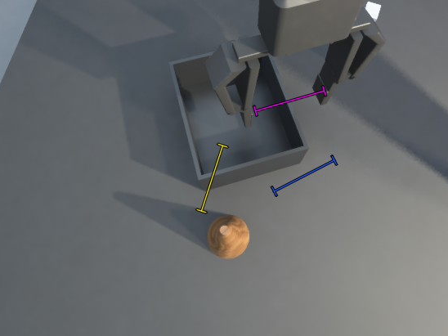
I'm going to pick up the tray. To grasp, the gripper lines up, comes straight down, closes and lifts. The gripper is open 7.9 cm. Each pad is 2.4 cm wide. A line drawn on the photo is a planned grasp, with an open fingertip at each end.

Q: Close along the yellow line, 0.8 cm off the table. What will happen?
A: It's held firmly, and lifts cleanly.
